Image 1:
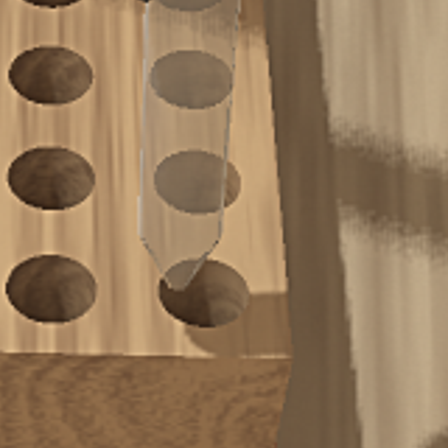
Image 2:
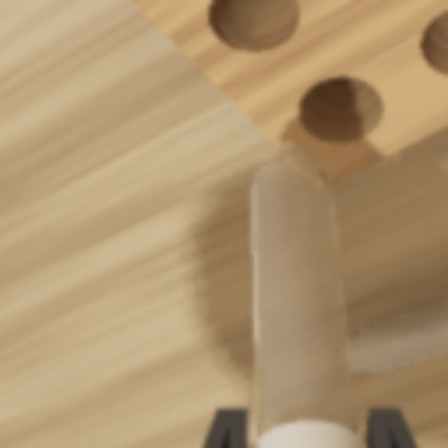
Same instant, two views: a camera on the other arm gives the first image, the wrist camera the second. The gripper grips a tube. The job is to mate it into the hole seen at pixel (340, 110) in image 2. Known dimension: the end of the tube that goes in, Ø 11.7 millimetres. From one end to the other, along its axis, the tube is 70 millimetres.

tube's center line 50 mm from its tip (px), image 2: (304, 398)
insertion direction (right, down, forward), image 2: [0.00, -0.79, 0.61]
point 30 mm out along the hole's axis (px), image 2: (352, 246)
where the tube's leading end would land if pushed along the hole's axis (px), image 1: (171, 325)
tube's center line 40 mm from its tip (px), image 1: (189, 59)
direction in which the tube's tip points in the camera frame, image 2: [-0.01, -0.75, 0.67]
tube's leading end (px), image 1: (177, 282)
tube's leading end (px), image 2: (289, 149)
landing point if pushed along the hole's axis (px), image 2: (287, 110)
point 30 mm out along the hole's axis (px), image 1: (226, 145)
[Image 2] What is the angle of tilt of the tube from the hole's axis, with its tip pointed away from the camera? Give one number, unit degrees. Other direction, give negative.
4
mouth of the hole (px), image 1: (203, 292)
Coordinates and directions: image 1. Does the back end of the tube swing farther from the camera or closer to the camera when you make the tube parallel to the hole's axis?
closer
